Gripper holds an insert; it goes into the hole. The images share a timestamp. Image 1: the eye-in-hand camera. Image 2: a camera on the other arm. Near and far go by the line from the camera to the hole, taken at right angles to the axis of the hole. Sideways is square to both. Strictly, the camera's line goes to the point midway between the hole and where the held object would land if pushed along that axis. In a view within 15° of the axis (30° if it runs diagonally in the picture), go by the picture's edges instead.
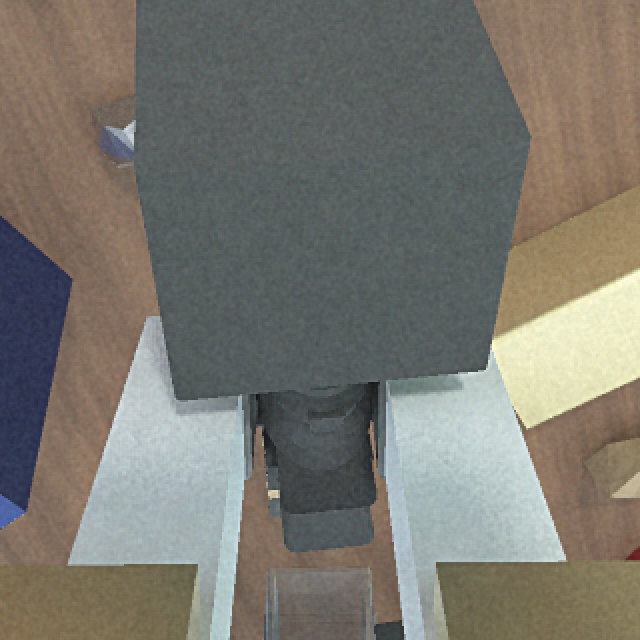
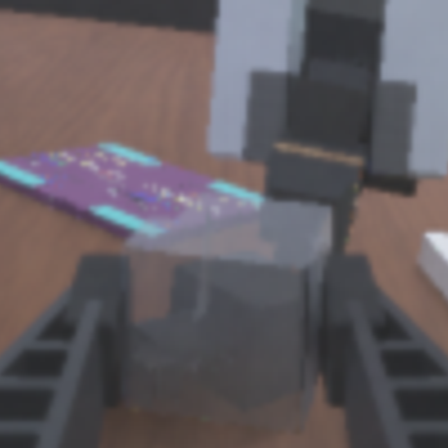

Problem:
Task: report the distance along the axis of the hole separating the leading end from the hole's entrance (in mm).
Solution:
27.7
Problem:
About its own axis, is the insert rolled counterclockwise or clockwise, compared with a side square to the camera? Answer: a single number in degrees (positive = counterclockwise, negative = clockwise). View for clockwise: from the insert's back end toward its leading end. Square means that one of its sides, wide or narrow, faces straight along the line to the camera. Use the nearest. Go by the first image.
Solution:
6.4
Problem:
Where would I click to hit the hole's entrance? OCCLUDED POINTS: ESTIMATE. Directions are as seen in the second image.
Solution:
(263, 262)
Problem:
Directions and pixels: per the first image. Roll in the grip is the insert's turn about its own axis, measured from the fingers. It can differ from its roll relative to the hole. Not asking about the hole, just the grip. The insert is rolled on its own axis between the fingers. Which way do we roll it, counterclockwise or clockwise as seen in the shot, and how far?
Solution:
Clockwise, 6.3°
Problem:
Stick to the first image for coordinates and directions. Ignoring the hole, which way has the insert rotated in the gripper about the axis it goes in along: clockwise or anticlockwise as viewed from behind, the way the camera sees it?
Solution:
anticlockwise
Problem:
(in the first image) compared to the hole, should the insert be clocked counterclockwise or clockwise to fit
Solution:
clockwise
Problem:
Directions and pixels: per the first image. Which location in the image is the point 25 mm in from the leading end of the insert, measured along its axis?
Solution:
(313, 386)
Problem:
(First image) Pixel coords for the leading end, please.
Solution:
(314, 482)
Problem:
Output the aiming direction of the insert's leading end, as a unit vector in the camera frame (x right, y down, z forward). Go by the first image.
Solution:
[0.02, 0.70, 0.71]
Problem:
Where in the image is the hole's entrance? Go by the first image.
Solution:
(319, 610)
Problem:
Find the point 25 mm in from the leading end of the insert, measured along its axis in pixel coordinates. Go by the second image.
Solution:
(328, 156)
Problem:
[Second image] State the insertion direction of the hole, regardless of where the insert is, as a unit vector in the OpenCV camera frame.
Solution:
[-0.25, 0.23, -0.94]
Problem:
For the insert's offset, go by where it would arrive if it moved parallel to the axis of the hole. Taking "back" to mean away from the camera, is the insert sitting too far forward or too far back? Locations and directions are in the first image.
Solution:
too far back
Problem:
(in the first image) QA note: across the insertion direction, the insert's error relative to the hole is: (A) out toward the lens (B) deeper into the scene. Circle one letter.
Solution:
B
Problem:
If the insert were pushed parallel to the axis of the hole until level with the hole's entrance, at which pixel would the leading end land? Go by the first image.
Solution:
(319, 593)
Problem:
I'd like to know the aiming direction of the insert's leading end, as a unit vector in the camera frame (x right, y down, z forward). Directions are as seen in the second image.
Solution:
[-0.27, 0.40, -0.87]
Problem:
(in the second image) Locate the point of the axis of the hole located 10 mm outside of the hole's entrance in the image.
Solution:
(278, 238)
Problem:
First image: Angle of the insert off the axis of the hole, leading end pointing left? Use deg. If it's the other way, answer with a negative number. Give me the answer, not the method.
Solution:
0.9
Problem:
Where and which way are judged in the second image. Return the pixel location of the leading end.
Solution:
(299, 221)
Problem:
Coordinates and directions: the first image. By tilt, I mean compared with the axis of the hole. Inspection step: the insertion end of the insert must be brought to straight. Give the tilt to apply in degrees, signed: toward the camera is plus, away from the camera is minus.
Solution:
10.8°
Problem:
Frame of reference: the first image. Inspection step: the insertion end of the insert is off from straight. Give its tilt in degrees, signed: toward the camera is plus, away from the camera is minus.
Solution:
-10.8°
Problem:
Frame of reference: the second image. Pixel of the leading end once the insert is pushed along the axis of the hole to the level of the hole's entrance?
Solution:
(262, 284)
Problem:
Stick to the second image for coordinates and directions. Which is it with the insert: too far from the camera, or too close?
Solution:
Too far from the camera, 2.9 mm.
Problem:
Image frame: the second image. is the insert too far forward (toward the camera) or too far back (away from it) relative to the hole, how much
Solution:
too far back, 2.9 mm
